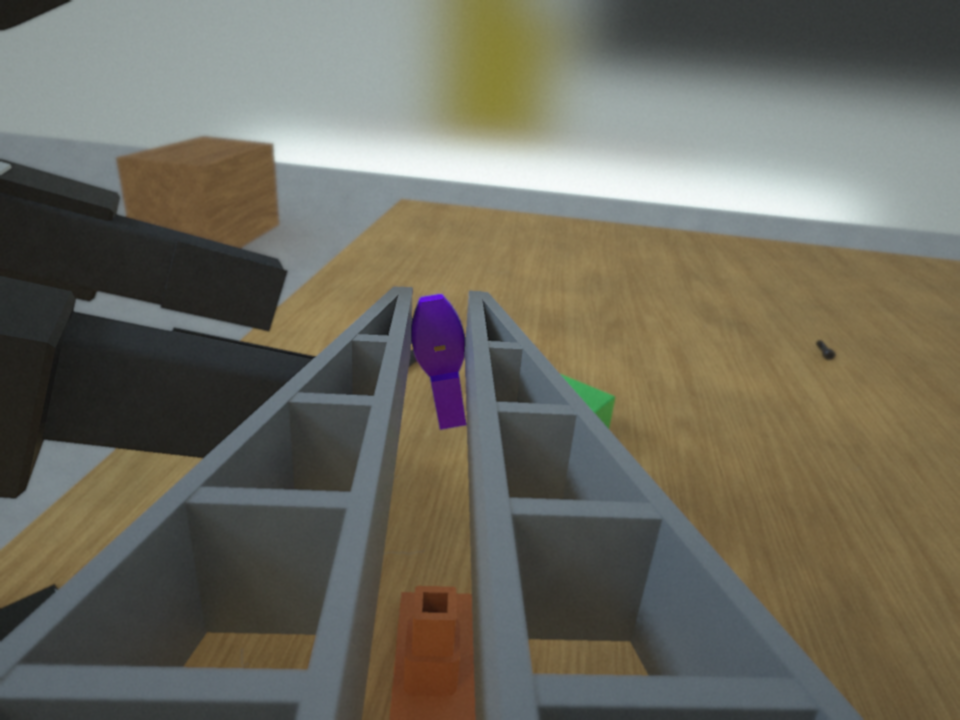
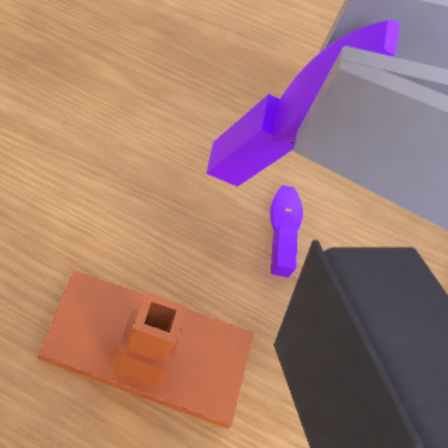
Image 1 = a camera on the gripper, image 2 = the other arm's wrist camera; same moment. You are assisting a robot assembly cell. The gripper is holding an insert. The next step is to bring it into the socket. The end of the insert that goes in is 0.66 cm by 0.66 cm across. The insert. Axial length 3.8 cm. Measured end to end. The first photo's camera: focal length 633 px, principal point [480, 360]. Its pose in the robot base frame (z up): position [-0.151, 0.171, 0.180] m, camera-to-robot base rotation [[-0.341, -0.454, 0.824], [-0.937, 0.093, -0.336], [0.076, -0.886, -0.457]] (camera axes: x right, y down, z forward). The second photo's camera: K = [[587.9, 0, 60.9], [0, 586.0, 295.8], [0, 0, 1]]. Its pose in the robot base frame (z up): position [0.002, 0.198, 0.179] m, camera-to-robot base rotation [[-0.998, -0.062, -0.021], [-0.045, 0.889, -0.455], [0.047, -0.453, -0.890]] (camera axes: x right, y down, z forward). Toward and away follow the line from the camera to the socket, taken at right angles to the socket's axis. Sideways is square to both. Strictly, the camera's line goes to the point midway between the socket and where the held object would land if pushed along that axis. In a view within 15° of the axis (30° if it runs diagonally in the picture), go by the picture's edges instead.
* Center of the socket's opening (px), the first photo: [435, 602]
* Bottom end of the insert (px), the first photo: [451, 418]
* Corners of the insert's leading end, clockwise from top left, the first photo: [436, 410], [462, 405], [466, 426], [439, 430]
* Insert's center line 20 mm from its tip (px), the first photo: [441, 360]
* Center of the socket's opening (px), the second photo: [160, 317]
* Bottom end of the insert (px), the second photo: [224, 165]
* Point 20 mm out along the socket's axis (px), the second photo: [176, 282]
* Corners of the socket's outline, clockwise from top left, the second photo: [151, 301], [176, 310], [169, 333], [143, 323]
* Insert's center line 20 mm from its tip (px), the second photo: [295, 110]
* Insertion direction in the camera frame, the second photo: [-0.05, 0.45, 0.89]
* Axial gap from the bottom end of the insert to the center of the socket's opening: 62.2 mm
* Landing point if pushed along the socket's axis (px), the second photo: [158, 312]
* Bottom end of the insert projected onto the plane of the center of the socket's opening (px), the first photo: [439, 599]
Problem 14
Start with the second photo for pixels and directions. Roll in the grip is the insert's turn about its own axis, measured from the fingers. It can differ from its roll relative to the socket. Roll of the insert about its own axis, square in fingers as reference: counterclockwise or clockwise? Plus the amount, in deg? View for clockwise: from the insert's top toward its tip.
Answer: 9° counterclockwise
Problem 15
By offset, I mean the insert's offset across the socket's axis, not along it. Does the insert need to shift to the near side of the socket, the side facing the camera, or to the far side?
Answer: near
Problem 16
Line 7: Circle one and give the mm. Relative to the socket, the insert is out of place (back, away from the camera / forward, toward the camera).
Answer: Back, away from the camera, 1.1 mm
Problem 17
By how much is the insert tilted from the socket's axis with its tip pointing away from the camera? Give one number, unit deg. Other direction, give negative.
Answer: 8
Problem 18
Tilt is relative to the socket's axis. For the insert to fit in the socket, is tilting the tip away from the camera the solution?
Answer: No
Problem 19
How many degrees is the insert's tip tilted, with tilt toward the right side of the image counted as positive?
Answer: -18°
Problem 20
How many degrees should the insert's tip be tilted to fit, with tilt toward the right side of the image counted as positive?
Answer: 18°
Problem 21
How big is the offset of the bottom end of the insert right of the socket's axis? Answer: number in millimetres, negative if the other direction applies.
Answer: -1.1
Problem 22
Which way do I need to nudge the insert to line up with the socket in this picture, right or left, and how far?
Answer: Right, 1.1 mm
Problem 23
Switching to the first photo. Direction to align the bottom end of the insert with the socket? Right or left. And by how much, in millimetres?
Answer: 1.2 mm left
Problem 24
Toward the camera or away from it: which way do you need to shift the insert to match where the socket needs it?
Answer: Toward
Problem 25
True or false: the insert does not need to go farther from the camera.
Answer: True
